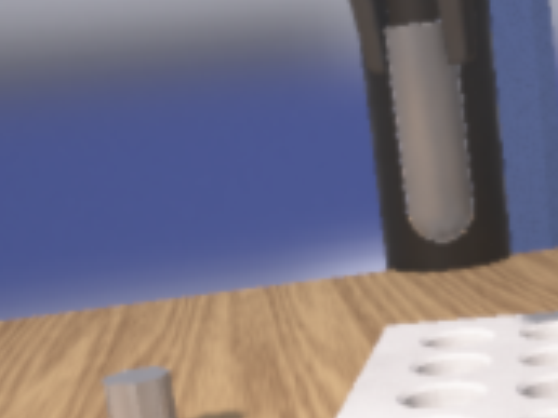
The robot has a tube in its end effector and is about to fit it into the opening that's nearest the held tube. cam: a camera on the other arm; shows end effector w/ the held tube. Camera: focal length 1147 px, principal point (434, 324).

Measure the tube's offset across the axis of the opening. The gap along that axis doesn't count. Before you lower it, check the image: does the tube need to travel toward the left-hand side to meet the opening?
Yes
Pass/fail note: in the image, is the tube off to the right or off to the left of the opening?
Off to the right
